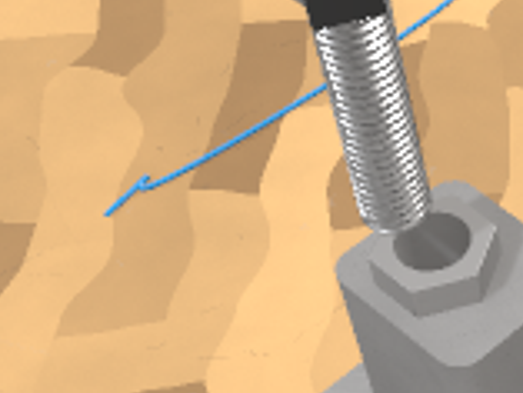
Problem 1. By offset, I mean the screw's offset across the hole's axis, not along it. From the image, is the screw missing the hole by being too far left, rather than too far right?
Yes
